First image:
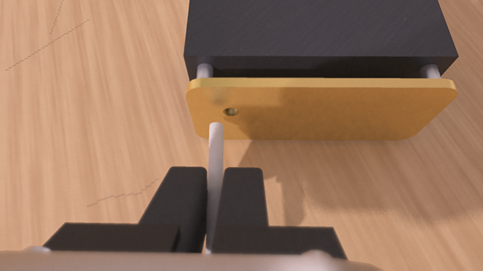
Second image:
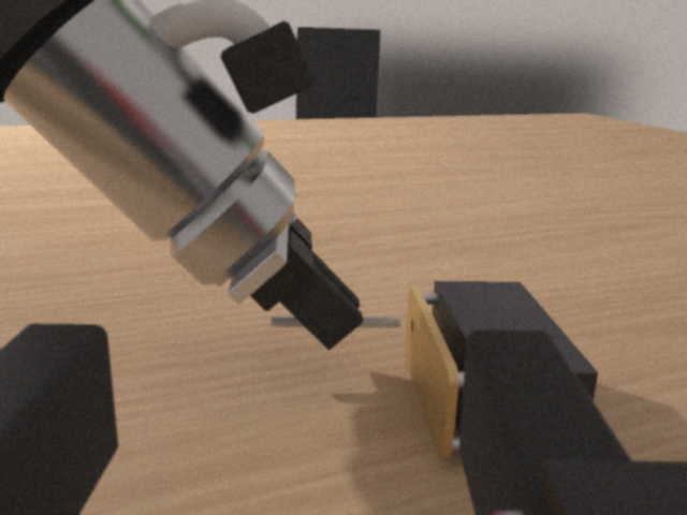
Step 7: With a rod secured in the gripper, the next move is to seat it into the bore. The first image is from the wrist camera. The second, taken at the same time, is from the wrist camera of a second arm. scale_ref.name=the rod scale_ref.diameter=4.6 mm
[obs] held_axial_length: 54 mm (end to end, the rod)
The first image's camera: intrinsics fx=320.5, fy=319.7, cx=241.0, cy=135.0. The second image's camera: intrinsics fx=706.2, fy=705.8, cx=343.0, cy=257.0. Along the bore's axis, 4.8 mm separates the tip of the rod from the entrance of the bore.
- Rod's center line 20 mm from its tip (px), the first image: [215, 184]
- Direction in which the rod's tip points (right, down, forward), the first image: [-0.02, -0.89, 0.46]
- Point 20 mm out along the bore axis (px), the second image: [365, 325]
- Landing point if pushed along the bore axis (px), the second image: [410, 322]
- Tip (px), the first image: [216, 125]
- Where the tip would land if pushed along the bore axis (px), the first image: [217, 113]
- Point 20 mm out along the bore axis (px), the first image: [229, 168]
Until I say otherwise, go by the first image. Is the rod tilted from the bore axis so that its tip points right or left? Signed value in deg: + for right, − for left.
-1
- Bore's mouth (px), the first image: [231, 112]
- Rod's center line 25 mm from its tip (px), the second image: [341, 322]
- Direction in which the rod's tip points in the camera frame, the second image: [0.99, 0.02, 0.11]
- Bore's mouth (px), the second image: [412, 325]
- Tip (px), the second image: [399, 322]
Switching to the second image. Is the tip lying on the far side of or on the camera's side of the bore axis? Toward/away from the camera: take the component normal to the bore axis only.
Far side
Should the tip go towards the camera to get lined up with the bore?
Yes
